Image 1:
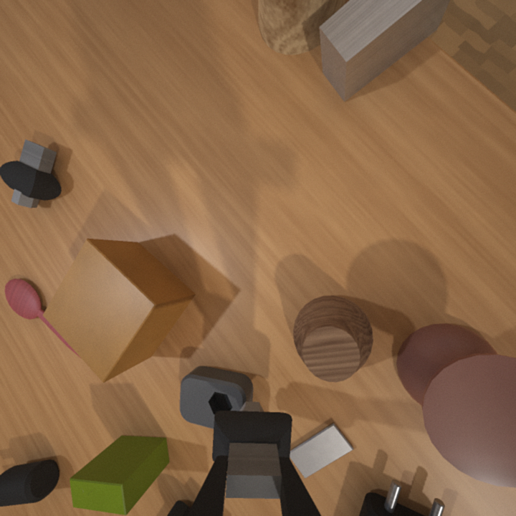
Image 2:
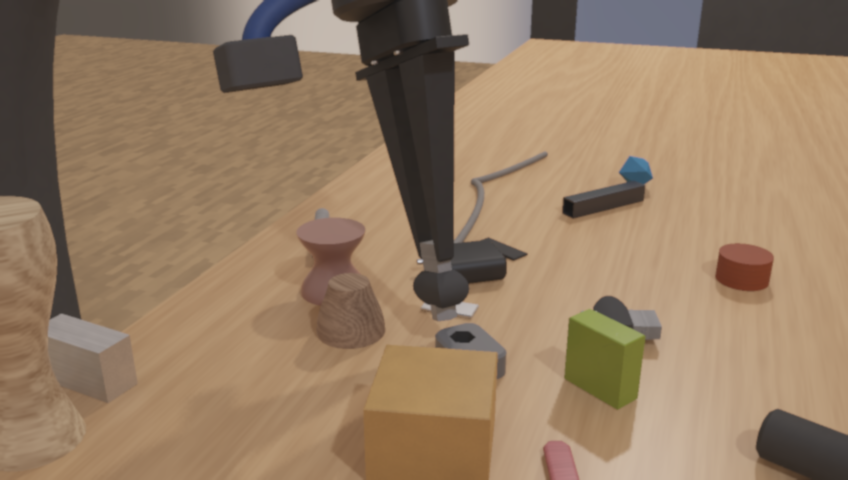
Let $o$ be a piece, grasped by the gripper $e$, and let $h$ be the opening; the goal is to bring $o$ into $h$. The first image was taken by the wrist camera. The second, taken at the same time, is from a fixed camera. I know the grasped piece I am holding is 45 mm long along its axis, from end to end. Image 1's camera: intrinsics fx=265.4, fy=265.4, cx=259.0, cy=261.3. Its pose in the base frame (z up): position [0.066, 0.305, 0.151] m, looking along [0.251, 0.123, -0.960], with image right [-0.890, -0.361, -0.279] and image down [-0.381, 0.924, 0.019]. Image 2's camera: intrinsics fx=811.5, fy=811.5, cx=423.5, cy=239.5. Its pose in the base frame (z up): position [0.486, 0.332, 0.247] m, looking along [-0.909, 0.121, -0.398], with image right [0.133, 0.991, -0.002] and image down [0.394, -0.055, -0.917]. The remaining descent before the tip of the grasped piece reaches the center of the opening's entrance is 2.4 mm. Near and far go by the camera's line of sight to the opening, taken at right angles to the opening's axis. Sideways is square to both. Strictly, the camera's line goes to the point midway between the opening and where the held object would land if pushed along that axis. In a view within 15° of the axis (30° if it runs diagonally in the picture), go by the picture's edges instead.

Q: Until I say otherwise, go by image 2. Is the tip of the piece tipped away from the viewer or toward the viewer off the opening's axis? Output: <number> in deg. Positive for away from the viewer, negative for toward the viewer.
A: -17
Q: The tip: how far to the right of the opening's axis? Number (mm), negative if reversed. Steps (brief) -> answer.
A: Tip at [444, 318], opening at [462, 336]
Gap along the axis ≈ 2.4 mm
Pushed straight in, it lands at [444, 322]
Its miss has a component of 17.8 px to the left
Scale that way ≈ 1.74 px/mm
Offset = 17.8 / 1.74 = 10.2 mm
So: -10.2
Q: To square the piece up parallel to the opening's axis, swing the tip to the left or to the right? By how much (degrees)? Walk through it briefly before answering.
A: Tip at [444, 318]
30 mm back along its center line: [437, 268]
If it were straight, that would be at [445, 272]
The difference has a component of 8.3 px to the left
At about 1.74 px/mm, that's 8.3 / 1.74 = 4.8 mm
Its tail end leans asin(4.8 / 30) = 9° that way, so its tip points to the right
So: left, 9 degrees
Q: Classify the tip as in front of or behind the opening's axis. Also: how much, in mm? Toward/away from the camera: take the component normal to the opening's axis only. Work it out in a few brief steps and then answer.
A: Image 2: tip at [444, 318], opening at [462, 336]
Image 1: tip at [251, 412], opening at [220, 404]
Let g be the gap along the axis, d the offset away from image 2's camera, and s the offset to the right in image 2
s ≈ -10.2 mm
In image 2 it looks 10.4 mm out along the axis: 0.86 g + 0.5 d + 0.01 s = 10.4
In image 1 it looks 15.7 mm across the axis (right is positive): 1.0 d + 0.09 s = 15.7
Solving: g = 2.6 mm, d = 16.6 mm
So: behind, 16.6 mm
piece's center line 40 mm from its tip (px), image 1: [253, 475]
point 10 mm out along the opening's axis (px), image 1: [212, 414]
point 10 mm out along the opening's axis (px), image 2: [462, 321]
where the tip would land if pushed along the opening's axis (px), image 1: [253, 410]
